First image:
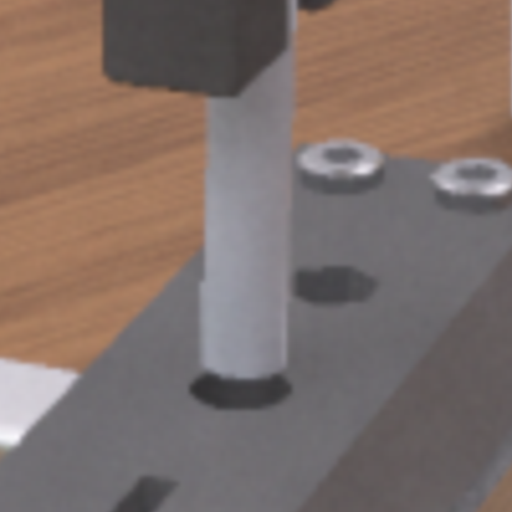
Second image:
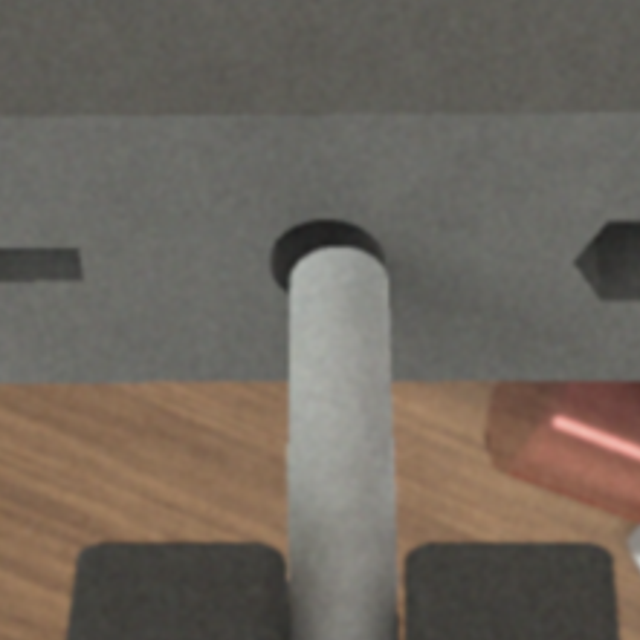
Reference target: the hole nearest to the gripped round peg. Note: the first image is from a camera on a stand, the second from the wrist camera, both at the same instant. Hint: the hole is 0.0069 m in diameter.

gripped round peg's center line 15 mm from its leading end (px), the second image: (341, 476)
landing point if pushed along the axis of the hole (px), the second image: (339, 263)

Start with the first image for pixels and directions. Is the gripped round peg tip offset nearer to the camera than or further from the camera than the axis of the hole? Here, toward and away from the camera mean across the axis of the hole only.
further

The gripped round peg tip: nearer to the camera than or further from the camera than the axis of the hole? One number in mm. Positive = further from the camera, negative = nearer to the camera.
0.7
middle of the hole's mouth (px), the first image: (240, 388)
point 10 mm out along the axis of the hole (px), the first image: (239, 251)
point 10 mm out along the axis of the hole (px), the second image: (323, 383)
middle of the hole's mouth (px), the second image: (327, 263)
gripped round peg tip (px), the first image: (243, 360)
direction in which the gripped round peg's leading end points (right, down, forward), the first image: [-0.02, 0.95, 0.31]

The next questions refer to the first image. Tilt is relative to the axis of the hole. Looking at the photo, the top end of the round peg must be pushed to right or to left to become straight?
left

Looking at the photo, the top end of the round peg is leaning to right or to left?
right
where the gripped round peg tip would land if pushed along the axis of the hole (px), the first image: (244, 384)
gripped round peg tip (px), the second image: (339, 283)

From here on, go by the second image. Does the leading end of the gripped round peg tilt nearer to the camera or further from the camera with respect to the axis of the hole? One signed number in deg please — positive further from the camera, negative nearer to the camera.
-1

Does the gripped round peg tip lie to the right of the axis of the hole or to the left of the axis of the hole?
right

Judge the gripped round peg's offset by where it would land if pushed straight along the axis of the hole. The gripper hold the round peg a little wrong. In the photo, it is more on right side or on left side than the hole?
Right side
